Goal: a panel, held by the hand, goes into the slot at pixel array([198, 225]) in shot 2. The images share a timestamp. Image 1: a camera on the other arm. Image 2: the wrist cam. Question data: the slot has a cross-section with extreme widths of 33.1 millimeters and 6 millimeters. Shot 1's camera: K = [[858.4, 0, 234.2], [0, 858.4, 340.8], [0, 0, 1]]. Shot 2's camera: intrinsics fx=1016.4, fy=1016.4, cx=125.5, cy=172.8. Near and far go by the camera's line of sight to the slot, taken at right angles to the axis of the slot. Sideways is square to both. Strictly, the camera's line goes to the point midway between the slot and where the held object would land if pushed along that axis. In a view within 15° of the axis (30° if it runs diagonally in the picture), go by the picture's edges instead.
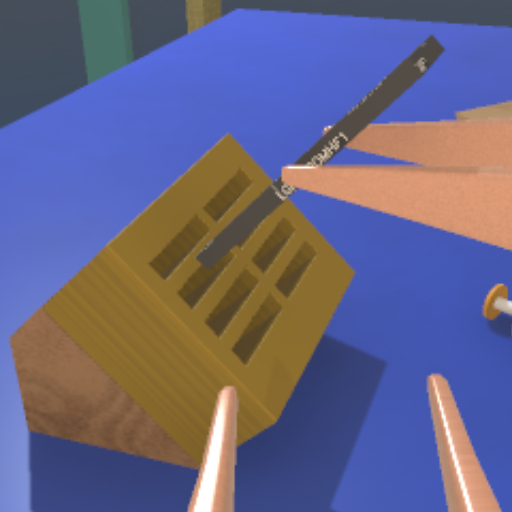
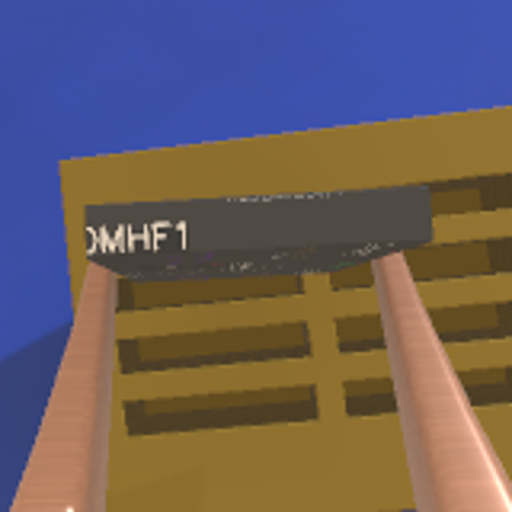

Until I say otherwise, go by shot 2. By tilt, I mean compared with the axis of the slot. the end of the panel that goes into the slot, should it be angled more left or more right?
right
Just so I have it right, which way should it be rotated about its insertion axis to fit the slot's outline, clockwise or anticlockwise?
Anticlockwise
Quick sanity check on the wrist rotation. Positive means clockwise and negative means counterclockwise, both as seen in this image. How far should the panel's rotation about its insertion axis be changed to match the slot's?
-3°
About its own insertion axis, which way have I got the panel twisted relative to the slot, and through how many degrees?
Clockwise, through 3 degrees.
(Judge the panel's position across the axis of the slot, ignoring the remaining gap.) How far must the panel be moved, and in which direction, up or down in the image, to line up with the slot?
7 mm up
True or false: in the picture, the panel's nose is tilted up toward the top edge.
False
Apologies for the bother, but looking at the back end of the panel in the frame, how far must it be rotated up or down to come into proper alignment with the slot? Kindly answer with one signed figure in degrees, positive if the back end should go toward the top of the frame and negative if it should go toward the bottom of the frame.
-2°
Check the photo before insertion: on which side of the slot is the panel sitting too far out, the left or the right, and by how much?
The right, 6 mm
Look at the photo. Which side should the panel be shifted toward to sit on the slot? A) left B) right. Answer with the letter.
A
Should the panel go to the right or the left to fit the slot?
It should go to the left.
